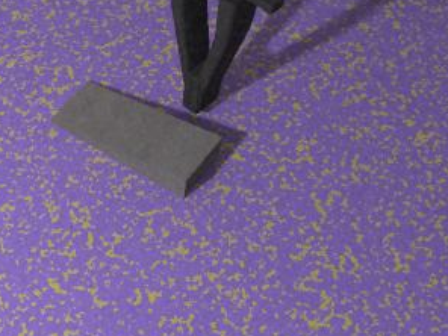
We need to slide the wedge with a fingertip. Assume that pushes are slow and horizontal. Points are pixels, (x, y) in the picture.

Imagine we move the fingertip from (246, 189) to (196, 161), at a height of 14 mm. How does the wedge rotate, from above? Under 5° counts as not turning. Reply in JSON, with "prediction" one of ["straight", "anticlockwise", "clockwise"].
{"prediction": "straight"}
